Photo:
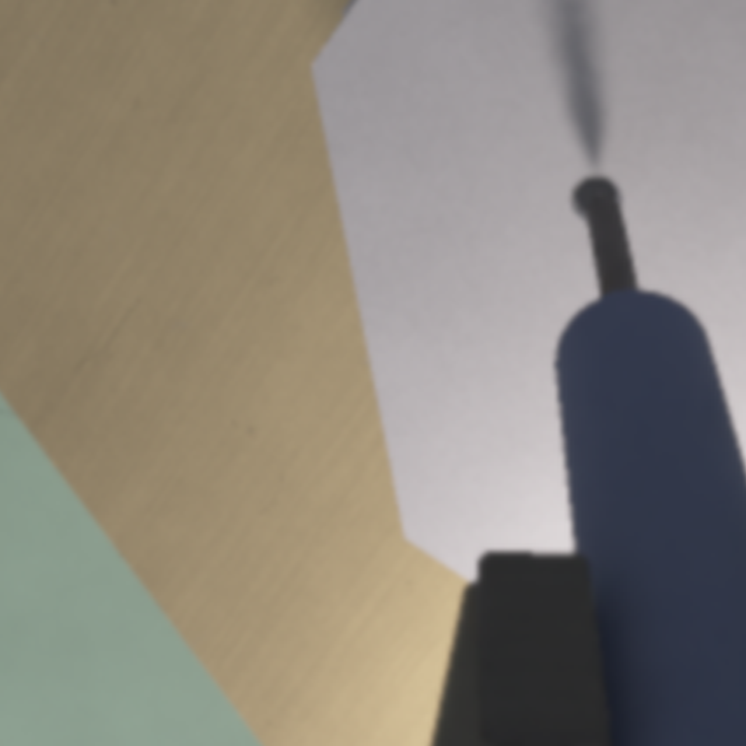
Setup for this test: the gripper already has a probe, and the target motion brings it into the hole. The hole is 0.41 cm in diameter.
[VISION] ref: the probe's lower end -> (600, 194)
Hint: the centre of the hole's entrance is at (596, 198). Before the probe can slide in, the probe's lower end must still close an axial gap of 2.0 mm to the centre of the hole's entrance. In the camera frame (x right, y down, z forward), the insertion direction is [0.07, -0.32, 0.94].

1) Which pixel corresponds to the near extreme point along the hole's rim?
(595, 177)
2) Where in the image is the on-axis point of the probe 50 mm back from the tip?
(652, 459)
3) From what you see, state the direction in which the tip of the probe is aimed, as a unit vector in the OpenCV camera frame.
[0.01, -0.37, 0.93]
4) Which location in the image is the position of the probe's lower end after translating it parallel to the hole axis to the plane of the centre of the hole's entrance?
(599, 187)
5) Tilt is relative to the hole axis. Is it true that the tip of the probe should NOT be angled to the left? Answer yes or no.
yes
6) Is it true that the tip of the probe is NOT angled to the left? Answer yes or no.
no
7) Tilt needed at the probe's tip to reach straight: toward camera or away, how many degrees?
Away, 3.1°
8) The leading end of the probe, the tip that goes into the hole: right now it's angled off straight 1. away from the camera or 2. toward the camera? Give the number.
2
